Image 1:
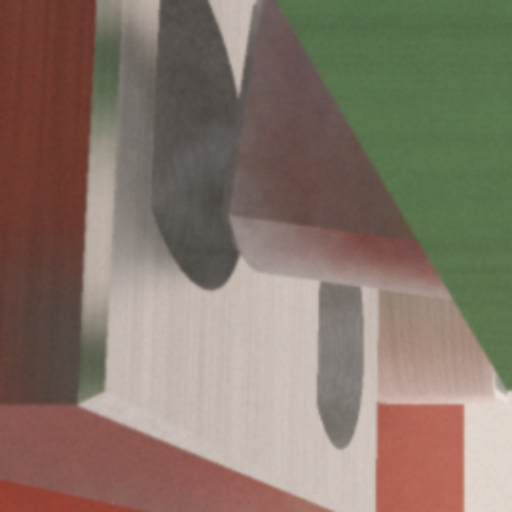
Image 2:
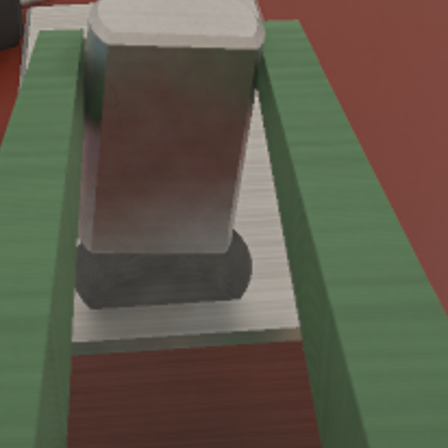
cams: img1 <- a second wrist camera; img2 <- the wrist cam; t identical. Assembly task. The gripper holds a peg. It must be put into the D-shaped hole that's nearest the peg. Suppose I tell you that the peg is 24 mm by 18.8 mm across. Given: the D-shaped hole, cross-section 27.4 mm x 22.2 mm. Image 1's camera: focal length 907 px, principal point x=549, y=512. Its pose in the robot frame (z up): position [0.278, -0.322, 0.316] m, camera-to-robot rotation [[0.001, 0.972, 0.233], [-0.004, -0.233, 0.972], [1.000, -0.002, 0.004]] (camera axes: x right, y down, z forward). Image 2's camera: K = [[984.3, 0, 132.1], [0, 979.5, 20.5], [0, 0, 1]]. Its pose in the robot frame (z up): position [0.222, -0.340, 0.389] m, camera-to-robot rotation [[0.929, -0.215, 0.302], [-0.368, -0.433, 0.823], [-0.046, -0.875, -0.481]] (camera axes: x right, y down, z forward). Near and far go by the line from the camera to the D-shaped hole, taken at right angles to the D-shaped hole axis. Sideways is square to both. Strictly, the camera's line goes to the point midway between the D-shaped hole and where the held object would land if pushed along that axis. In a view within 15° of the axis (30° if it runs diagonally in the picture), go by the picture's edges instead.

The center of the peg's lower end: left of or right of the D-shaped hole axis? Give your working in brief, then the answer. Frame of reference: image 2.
Tip at x=152, y=229, D-shaped hole at x=161, y=263
Gap along the axis ≈ 4.3 mm
Pushed straight in, it lands at x=153, y=250
Its miss has a component of 7.3 px left
Scale that way ≈ 6.56 px/mm
Offset = 7.3 / 6.56 = 1.1 mm
Final answer: left
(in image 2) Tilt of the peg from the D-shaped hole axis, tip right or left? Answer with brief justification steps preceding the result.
Tip at x=152, y=229
30 mm back along its center line: x=172, y=57
If it were straight, that would be at x=144, y=60
The difference has a component of 28.2 px right
At about 7.28 px/mm, that's 28.2 / 7.28 = 3.9 mm
Its back end leans asin(3.9 / 30) = 7° that way, so its tip points left
Final answer: left
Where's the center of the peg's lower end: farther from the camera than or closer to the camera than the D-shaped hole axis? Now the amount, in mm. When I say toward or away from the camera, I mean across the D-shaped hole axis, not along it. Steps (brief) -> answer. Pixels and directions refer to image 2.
Image 2: tip at x=152, y=229, D-shaped hole at x=161, y=263
Image 1: tip at x=256, y=138, D-shaped hole at x=197, y=133
Let g be the gap along the axis, d the offset away from image 2's camera, and s the offset to the right in image 2
s ≈ -1.1 mm
In image 2 it looks 5.1 mm out along the axis: 0.73 g + 0.68 d = 5.1
In image 1 it looks 5.1 mm out along the axis: 0.94 g + 0.29 d - 0.17 s = 5.1
Solving: g = 4.4 mm, d = 2.8 mm
Final answer: farther, 2.8 mm
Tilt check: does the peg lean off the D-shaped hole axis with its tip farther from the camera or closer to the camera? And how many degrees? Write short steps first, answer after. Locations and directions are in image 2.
If it were straight, the peg would be seen about 49° from end-on
It's seen about 52° from end-on
Its back end leans 52 - 49 = 3° farther from the camera, so its tip points closer to the camera
Final answer: closer, 3 degrees
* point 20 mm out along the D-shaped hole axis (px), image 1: x=421, y=132
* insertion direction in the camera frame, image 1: [-1.00, 0.00, 0.00]
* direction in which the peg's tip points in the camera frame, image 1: [-0.99, -0.13, -0.02]
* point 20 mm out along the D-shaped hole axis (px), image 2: x=157, y=157
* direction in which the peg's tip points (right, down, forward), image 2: [-0.08, 0.89, 0.45]
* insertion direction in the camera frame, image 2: [0.05, 0.88, 0.48]
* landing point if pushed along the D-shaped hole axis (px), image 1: x=209, y=138
